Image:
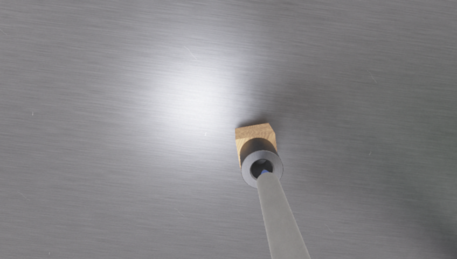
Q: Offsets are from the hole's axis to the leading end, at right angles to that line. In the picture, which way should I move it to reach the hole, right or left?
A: left
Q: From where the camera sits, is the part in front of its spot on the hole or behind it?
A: in front
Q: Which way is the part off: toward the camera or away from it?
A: Toward the camera, 4 mm.
